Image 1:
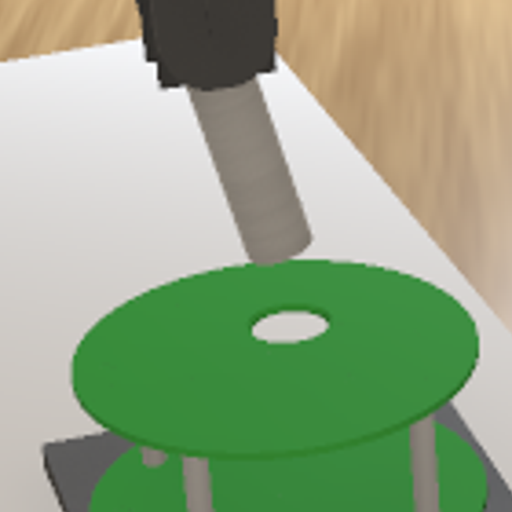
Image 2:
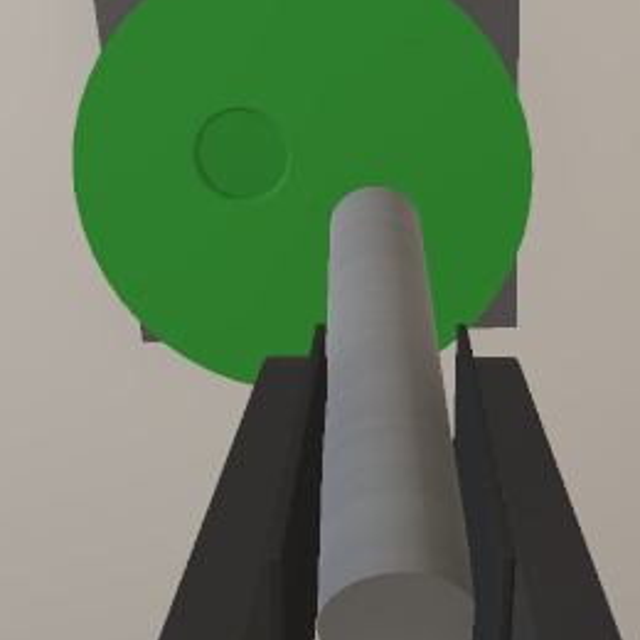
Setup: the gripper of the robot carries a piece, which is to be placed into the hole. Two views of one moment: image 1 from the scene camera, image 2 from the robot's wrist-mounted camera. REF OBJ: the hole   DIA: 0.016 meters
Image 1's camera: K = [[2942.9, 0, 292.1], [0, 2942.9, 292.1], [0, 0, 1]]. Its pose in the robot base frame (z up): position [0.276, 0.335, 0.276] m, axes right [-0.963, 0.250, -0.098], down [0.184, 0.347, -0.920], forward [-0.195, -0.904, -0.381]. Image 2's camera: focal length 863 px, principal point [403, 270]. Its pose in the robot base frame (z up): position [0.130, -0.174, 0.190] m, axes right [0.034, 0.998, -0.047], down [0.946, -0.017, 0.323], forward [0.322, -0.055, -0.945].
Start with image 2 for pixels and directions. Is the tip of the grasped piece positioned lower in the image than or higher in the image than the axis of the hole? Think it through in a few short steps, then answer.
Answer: Tip at [375, 226], hole at [242, 156]
Gap along the axis ≈ 29.3 mm
Pushed straight in, it lands at [375, 182]
Its miss has a component of 26.8 px down in the image
Scale that way ≈ 5.48 px/mm
Offset = 26.8 / 5.48 = 4.9 mm
So: Lower
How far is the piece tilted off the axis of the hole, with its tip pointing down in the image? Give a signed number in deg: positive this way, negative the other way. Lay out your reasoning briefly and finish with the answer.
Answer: Tip at [375, 226]
50 mm back along its center line: [389, 469]
If it were straight, that would be at [373, 371]
The difference has a component of 104.3 px down in the image
At about 9.19 px/mm, that's 104.3 / 9.19 = 11.3 mm
Its tail end leans asin(11.3 / 50) = 13° that way, so its tip points up in the image
So: -13
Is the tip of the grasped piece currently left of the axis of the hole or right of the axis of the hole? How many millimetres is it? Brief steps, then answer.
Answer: Tip at [375, 226], hole at [242, 156]
Gap along the axis ≈ 29.3 mm
Pushed straight in, it lands at [375, 182]
Its miss has a component of 132.5 px right
Scale that way ≈ 5.57 px/mm
Offset = 132.5 / 5.57 = 23.8 mm
So: Right, 23.8 mm
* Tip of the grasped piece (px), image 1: [279, 245]
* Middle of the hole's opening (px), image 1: [289, 322]
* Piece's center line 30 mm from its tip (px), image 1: [233, 114]
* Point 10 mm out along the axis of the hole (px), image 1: [285, 279]
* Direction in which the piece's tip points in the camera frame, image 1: [0.29, 0.82, 0.50]
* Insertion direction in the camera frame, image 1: [0.08, 0.89, 0.45]
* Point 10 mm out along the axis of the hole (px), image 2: [233, 168]
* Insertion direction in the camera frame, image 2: [-0.03, -0.32, 0.95]
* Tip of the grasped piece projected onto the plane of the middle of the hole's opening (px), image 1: [291, 378]
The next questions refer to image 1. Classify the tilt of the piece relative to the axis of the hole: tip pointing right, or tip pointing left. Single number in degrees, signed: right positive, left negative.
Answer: 13
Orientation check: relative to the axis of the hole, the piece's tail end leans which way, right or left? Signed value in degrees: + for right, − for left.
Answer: -13
